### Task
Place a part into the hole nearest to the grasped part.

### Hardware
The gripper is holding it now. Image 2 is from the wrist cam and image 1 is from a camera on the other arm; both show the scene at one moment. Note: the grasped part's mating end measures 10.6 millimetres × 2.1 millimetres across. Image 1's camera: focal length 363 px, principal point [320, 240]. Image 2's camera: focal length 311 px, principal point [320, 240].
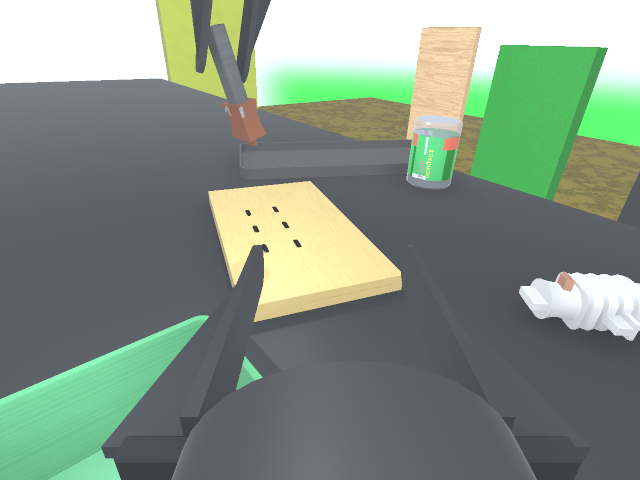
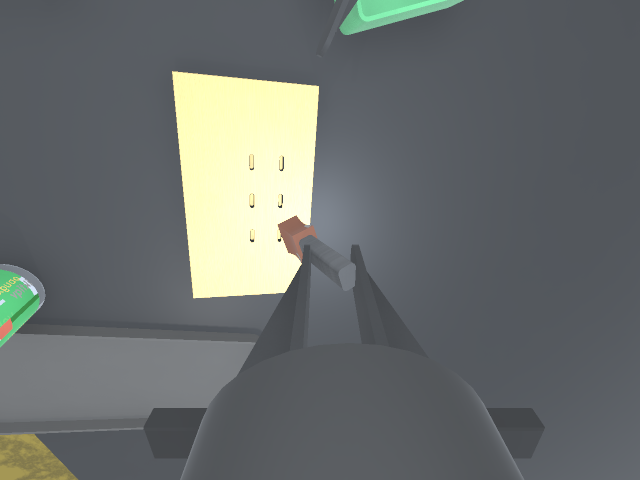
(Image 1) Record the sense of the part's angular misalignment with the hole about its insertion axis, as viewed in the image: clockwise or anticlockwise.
anticlockwise

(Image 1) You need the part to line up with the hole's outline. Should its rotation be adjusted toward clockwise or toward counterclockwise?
It should be adjusted toward clockwise.

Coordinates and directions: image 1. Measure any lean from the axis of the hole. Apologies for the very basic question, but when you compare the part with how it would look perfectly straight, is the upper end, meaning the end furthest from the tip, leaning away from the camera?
No

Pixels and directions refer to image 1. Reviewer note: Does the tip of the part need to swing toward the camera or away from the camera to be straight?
The tip needs to swing 6° toward the camera.

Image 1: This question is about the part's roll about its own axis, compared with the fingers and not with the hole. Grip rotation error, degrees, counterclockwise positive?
+18°

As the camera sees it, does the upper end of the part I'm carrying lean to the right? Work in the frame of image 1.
No

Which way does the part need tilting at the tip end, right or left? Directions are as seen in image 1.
Left

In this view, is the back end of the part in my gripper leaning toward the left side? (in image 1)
Yes

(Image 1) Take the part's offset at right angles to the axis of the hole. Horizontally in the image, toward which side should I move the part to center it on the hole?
The left.

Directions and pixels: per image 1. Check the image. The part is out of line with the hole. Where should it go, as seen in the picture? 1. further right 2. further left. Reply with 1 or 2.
2

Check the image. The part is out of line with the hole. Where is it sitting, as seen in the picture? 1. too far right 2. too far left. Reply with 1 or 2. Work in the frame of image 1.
1

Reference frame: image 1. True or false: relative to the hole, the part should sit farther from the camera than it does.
False
